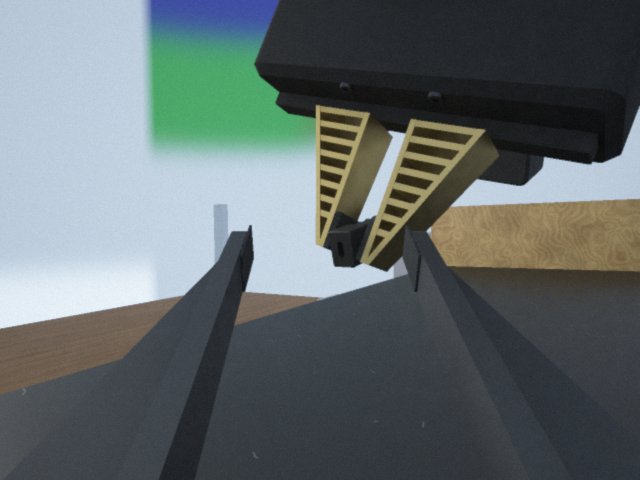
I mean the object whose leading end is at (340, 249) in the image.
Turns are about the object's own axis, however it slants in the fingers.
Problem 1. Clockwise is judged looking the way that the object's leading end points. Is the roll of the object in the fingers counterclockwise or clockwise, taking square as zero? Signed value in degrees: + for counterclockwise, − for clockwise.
-17

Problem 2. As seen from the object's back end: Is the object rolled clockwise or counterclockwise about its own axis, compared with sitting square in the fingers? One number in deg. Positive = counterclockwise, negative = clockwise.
-17

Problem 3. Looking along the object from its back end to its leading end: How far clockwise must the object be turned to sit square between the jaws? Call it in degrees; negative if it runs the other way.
-17

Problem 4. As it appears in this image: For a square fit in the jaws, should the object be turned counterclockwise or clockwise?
clockwise
